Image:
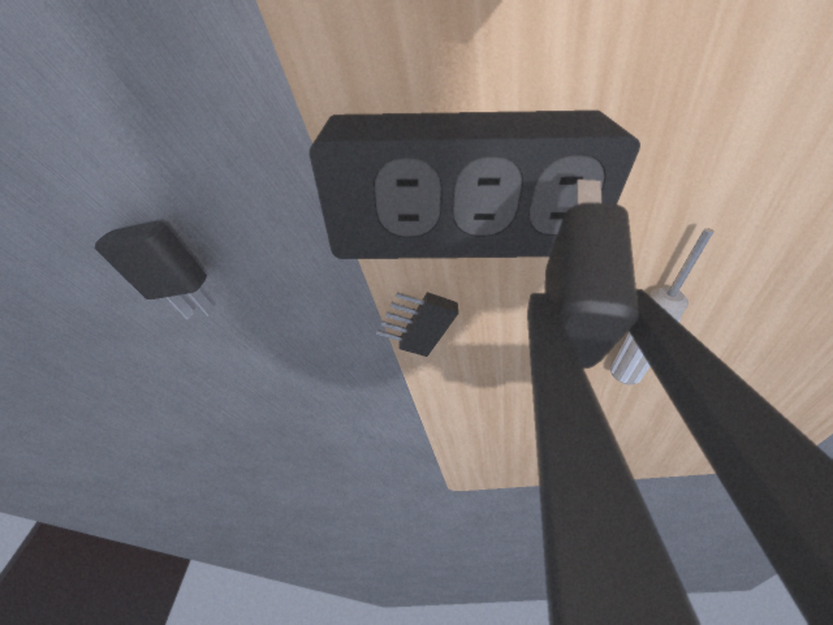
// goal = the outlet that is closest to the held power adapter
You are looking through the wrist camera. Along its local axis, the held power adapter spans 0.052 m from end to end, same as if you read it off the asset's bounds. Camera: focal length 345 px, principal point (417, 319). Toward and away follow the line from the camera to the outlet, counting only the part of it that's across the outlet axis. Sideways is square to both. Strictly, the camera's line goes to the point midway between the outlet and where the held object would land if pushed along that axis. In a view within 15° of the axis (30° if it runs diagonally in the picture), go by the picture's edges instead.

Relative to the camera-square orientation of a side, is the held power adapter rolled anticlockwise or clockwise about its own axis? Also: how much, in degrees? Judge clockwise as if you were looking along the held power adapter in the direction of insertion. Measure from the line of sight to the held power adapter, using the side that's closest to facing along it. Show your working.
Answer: Across its tip, its midline runs from (571, 198) to (592, 199)
Square to the camera, that would run from (570, 200) to (592, 197)
So it's rolled about 17° clockwise
Answer: Clockwise, 17°

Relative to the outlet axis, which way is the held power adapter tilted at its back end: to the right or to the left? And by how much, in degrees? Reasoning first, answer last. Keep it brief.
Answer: Tip at (581, 198)
50 mm back along its center line: (583, 338)
If it were straight, that would be at (660, 306)
The difference has a component of 83.1 px to the left
At about 4.89 px/mm, that's 83.1 / 4.89 = 17.0 mm
Its back end leans asin(17.0 / 50) = 20° that way, so its tip points to the right
Answer: Left, 20°

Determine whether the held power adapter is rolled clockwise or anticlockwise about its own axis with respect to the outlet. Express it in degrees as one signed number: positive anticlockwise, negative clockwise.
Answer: +3

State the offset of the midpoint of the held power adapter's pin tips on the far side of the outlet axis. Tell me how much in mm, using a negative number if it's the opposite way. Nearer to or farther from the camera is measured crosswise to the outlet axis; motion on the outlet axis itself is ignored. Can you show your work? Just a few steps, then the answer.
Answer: Tip at (581, 198), outlet at (565, 198)
Gap along the axis ≈ 10.3 mm
Pushed straight in, it lands at (571, 184)
Its miss has a component of 8.0 px nearer to the camera
Scale that way ≈ 2.48 px/mm
Offset = 8.0 / 2.48 = 3.2 mm
Answer: -3.2

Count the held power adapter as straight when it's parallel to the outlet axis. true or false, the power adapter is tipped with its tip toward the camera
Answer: true

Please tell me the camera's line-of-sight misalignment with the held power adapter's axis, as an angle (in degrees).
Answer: 41°

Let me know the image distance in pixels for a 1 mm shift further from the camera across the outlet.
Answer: 2.4

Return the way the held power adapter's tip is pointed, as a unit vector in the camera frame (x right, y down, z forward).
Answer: [0.22, -0.85, 0.48]
